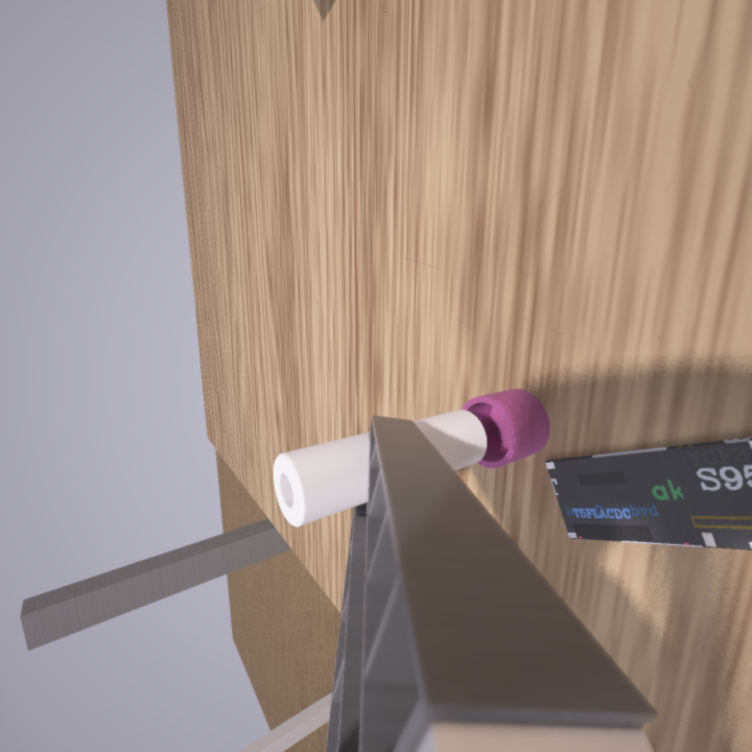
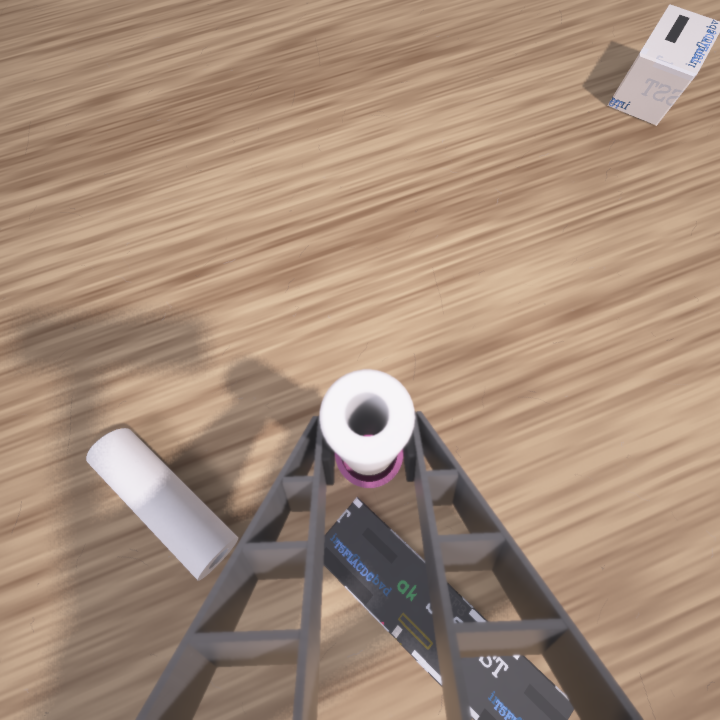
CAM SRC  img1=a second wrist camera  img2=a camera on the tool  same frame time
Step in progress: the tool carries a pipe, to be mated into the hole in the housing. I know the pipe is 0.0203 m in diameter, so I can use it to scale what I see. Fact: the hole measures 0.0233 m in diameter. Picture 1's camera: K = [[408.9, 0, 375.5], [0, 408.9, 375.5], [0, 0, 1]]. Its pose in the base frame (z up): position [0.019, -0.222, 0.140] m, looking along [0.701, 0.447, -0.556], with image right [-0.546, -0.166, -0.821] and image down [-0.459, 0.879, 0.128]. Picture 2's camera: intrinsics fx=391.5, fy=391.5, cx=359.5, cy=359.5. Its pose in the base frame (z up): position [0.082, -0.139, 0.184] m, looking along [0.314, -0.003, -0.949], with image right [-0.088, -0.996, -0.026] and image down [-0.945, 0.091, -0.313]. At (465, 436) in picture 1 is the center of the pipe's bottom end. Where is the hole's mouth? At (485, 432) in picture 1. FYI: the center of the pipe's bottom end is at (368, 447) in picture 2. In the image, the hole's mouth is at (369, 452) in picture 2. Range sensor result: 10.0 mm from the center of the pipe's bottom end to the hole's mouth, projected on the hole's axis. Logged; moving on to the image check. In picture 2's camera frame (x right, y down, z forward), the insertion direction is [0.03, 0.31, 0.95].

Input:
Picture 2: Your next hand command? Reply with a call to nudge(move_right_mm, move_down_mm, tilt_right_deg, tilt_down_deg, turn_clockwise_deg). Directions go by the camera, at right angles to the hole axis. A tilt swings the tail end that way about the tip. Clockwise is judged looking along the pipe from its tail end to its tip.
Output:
nudge(0.1, 0.9, 0, 0, 0)
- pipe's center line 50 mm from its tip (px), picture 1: (350, 471)
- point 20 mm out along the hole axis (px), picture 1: (447, 443)
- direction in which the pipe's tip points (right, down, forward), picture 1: [0.82, -0.13, 0.56]
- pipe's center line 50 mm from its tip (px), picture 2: (367, 428)
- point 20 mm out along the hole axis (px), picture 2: (368, 447)
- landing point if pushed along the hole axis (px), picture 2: (368, 450)
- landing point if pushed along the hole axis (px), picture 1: (483, 431)
